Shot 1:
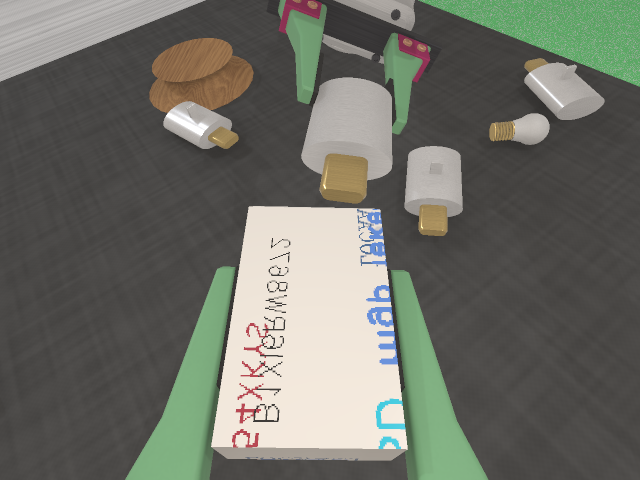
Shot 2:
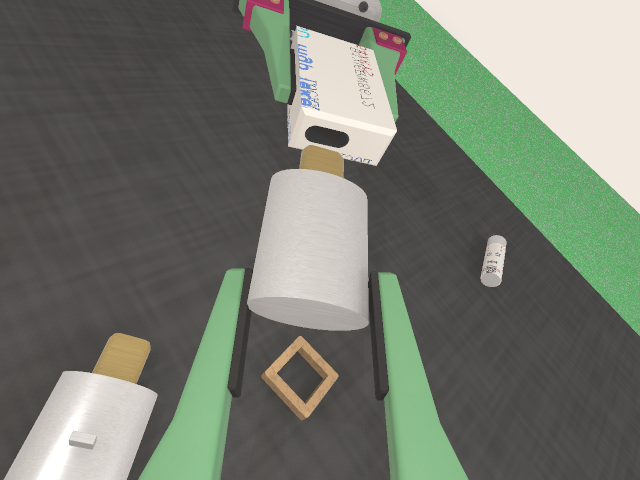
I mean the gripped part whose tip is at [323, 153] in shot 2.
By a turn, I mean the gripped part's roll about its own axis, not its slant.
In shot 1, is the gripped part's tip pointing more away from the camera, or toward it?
toward
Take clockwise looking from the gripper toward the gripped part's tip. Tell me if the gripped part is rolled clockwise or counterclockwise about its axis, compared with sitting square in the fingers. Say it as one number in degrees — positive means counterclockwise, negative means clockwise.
-15
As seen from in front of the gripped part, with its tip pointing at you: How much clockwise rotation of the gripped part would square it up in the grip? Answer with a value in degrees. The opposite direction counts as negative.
15
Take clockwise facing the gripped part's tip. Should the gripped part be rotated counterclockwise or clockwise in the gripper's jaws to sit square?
clockwise
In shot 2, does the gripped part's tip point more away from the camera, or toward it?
away
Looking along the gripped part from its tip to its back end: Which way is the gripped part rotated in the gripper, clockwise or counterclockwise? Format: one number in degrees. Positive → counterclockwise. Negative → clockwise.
15
